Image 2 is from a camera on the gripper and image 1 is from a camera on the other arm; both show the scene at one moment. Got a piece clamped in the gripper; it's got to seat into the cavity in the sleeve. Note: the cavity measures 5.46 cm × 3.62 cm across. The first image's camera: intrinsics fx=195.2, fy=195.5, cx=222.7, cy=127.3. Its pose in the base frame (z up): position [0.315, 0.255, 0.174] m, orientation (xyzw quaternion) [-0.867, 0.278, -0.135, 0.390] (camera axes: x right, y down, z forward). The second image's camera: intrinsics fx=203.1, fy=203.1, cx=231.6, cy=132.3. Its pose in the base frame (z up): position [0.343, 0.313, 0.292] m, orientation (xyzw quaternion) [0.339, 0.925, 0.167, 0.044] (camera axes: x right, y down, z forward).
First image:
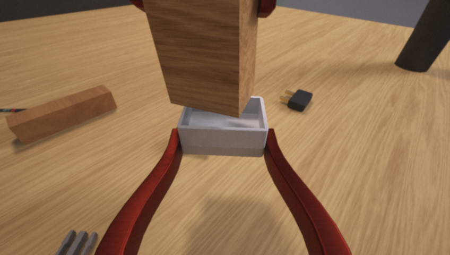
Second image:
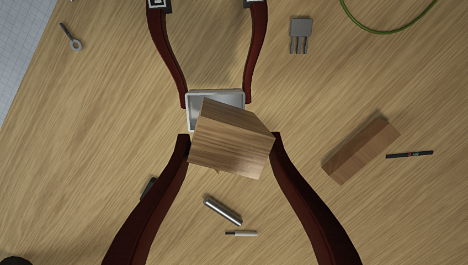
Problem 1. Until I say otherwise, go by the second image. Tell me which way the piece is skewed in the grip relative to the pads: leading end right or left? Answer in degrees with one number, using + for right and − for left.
-5
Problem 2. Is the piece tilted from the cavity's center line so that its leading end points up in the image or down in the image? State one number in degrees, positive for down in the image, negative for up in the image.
1
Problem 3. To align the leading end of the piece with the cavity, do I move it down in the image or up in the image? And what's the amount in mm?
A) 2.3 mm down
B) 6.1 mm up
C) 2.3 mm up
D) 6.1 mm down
B
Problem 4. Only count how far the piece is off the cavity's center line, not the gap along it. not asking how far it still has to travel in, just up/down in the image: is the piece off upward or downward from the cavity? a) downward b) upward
a
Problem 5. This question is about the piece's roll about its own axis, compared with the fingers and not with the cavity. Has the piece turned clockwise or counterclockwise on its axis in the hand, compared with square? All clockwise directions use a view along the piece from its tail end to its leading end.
clockwise
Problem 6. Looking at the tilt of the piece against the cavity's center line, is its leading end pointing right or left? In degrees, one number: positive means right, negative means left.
-3
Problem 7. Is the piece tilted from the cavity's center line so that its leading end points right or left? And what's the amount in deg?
3° left
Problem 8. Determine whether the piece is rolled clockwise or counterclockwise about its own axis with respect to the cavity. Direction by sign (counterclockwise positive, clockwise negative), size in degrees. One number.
-20
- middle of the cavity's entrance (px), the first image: (223, 110)
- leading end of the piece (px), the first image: (213, 97)
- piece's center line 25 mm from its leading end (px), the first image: (209, 64)
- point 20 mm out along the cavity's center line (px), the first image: (223, 85)
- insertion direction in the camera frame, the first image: [0.00, 0.75, 0.66]
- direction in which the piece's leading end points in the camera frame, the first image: [0.05, 0.74, 0.67]
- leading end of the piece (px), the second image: (224, 120)
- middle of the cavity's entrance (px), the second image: (215, 112)
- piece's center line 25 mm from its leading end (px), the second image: (226, 127)
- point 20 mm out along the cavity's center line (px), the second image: (215, 118)
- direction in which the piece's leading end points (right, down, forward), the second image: [-0.10, -0.32, 0.94]
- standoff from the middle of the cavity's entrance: 6.4 mm
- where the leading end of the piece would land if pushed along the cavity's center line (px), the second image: (224, 118)
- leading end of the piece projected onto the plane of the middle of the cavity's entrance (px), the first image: (213, 105)
